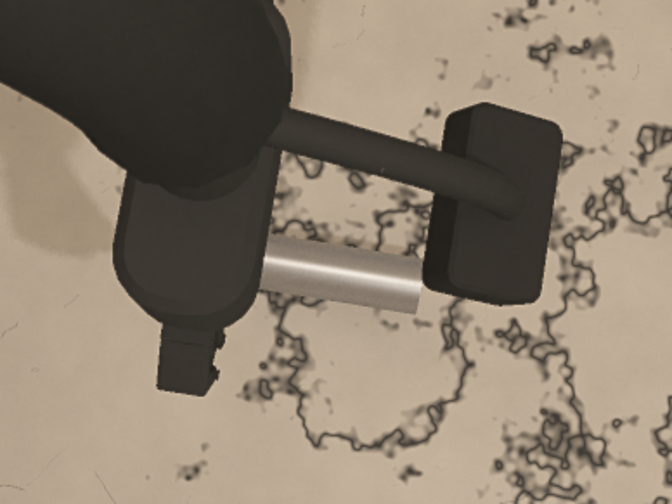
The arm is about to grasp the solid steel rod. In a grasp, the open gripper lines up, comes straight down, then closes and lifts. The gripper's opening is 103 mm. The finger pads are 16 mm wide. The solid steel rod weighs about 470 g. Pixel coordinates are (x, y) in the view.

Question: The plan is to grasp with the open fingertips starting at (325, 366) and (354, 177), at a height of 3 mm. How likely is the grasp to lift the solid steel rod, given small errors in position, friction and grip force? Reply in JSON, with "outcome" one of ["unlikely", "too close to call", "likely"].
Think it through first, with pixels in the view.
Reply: Way in: clear.
The fingers overlap it by 27 mm from their tips.
Width at the pads: 29 mm
Once gripped, the pads press on it head-on.
Weight: about 470 g
Center of mass: (337, 273), 1 mm horizontally from the middle of where it's gripped
The pads can hold that.
Answer: {"outcome": "likely"}
